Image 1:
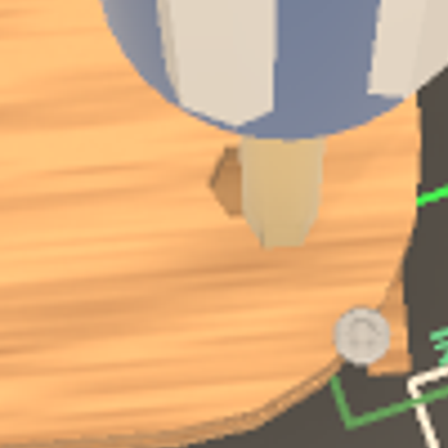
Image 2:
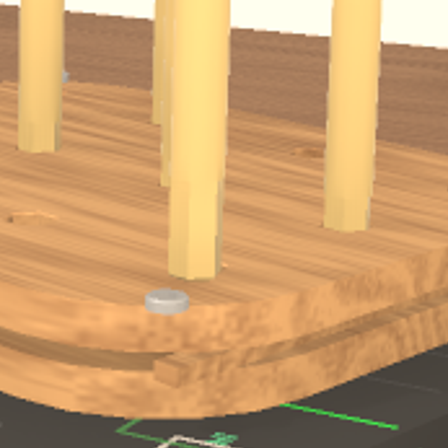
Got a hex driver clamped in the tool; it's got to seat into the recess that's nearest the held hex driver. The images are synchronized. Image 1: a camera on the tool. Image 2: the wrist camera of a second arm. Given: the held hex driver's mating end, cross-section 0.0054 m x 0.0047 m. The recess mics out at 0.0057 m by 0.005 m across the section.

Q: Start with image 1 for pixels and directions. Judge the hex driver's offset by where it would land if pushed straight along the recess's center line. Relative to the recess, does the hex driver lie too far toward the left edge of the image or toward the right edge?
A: It lies too far toward the right edge.
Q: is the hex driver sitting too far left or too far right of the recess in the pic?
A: too far right
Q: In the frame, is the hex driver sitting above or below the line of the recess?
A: Below
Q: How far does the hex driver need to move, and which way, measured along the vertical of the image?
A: 3 mm toward the top
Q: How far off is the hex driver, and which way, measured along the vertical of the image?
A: 3 mm toward the bottom
